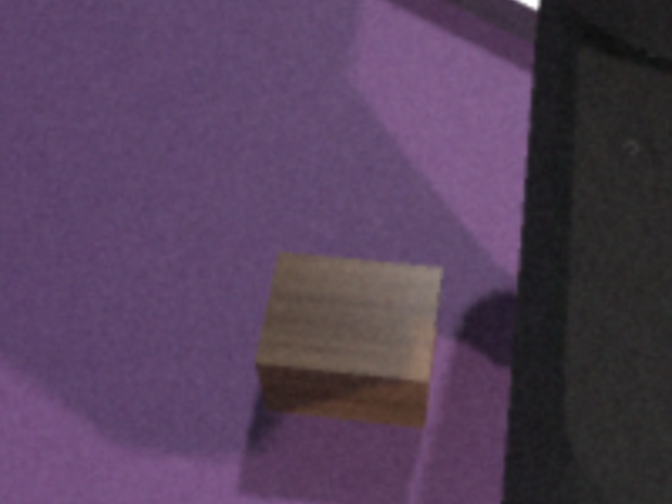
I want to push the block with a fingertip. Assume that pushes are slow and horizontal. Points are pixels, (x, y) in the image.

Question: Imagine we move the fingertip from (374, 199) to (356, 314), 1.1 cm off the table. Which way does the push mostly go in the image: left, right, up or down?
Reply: down

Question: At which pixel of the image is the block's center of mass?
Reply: (352, 340)

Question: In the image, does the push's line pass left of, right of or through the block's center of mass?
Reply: Through it

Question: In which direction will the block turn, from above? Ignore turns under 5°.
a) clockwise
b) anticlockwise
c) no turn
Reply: c
